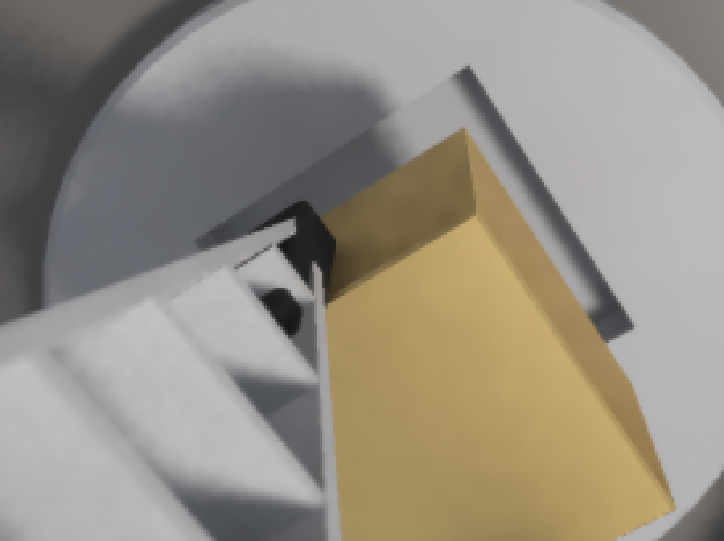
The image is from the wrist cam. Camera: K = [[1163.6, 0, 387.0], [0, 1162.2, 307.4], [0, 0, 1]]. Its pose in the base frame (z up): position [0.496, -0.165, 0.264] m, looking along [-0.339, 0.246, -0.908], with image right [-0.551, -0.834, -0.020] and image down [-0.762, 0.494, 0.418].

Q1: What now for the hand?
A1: It's lined up and straight, so slide it straight in.
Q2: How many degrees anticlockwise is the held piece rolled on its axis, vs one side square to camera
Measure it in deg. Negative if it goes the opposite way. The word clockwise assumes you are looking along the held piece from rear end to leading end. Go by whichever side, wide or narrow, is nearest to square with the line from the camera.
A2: 33
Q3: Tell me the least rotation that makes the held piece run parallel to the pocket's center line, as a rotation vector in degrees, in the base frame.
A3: [0, 0, 0]
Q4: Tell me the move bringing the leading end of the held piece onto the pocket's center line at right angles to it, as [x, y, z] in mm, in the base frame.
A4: [-0.4, -0.5, 0.0]
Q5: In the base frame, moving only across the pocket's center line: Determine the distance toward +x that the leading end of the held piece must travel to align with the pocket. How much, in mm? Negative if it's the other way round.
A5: -0.4
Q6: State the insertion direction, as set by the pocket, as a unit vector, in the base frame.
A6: [0.00, 0.00, -1.00]
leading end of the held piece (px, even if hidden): (412, 341)
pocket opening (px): (417, 284)
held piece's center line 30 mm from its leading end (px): (412, 454)
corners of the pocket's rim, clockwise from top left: (193, 241), (468, 64), (635, 327), (373, 472)
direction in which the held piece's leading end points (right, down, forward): [0.02, -0.42, 0.91]
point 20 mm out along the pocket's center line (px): (417, 341)
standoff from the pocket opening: 20.2 mm
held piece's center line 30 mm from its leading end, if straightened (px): (412, 454)
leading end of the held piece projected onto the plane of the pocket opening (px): (412, 284)
